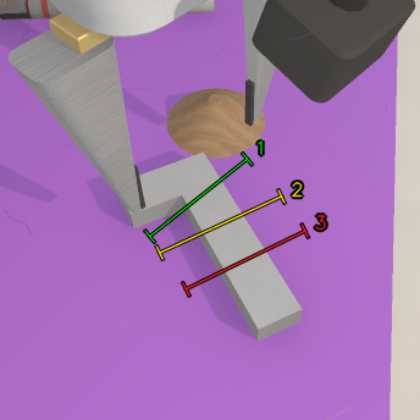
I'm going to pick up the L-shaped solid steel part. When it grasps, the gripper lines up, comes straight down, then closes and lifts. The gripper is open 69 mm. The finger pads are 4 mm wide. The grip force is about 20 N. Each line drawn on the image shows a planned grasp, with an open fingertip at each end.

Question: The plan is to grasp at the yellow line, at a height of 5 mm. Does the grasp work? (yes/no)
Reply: yes
